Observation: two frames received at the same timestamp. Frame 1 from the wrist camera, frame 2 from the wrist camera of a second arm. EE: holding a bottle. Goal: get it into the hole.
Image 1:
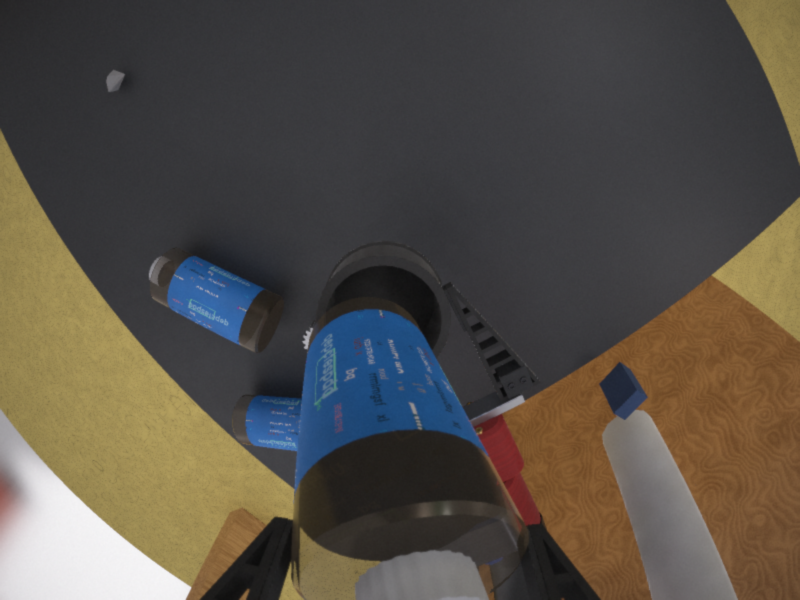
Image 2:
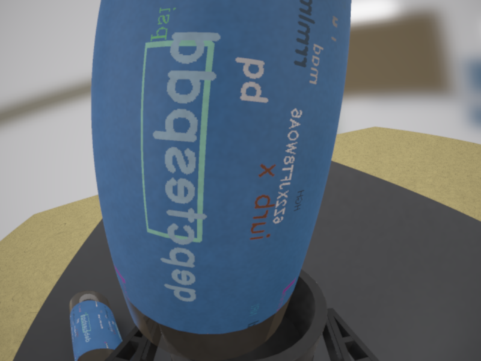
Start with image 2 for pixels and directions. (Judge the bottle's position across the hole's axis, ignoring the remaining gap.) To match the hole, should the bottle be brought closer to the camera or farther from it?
Farther

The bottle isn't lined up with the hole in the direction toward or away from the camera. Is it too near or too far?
Too near

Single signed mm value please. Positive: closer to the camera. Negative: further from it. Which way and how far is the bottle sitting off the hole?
4.6

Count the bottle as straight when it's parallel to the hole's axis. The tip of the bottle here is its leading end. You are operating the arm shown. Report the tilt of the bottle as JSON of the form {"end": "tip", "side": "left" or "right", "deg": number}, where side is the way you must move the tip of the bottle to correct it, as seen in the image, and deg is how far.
{"end": "tip", "side": "right", "deg": 5}

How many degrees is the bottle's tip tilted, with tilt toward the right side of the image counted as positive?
-5°

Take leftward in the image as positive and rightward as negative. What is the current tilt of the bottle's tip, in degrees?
5°

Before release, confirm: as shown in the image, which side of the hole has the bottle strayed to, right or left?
Left

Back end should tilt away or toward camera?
away

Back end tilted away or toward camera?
toward

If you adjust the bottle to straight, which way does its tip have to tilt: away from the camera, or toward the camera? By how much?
Toward the camera, 6 degrees
